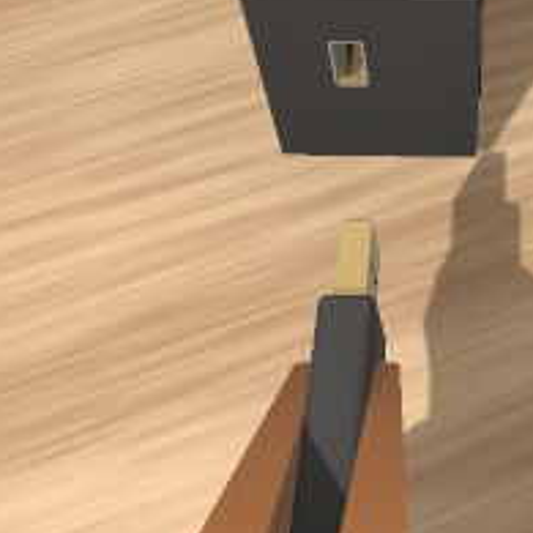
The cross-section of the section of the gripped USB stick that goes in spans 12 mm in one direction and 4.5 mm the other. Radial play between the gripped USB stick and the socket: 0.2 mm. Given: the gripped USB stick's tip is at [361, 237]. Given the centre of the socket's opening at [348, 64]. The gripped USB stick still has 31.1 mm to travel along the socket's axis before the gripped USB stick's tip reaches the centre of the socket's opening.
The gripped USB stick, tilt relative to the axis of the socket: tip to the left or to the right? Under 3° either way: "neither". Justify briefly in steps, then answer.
Tip at [361, 237]
30 mm back along its center line: [340, 455]
If it were straight, that would be at [340, 455]
The difference has a component of 0.0 px to the left
At about 7.78 px/mm, that's 0.0 / 7.78 = 0.0 mm
Its rear end leans asin(0.0 / 30) = 0° that way
So: neither

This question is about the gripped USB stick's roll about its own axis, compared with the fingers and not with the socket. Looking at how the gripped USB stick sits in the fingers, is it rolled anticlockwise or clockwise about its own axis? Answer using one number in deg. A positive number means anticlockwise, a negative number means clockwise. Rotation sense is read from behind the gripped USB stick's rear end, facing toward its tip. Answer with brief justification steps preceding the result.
Across its tip, its midline runs from [346, 237] to [377, 237]
Square in the fingers, that would run from [346, 237] to [377, 237]
So it's rolled about 0°
So: 0

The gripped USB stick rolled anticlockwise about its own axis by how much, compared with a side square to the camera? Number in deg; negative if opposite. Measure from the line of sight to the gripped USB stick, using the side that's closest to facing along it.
9

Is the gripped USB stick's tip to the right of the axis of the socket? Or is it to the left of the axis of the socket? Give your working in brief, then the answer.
Tip at [361, 237], socket at [348, 64]
Gap along the axis ≈ 31.1 mm
Pushed straight in, it lands at [379, 63]
Its miss has a component of 30.1 px to the right
Scale that way ≈ 6.01 px/mm
Offset = 30.1 / 6.01 = 5.0 mm
So: Right

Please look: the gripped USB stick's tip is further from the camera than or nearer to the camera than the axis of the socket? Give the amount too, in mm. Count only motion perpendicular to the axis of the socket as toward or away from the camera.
Nearer, 1.1 mm

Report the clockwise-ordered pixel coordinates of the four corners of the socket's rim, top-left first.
[330, 42], [360, 42], [366, 84], [337, 84]

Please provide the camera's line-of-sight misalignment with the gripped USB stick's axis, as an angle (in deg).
65°
